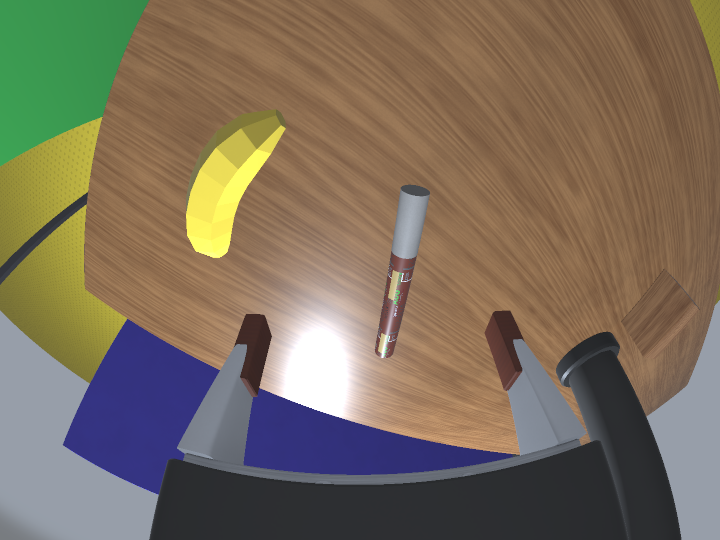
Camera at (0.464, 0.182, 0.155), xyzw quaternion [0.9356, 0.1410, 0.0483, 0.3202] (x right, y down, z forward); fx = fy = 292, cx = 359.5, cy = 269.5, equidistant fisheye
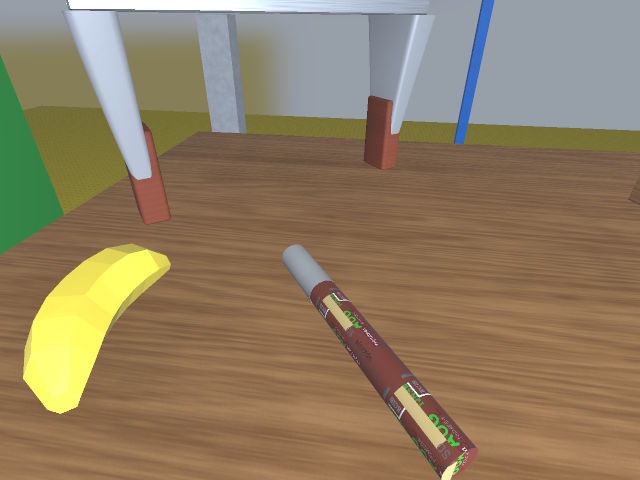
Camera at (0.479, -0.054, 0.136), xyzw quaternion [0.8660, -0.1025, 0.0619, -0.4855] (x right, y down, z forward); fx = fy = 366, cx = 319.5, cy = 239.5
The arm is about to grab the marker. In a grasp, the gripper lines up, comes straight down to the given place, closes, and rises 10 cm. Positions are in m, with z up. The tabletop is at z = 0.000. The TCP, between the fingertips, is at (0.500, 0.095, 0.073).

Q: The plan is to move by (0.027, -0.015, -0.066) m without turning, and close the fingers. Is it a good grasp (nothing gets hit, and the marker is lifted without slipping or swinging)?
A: Yes.
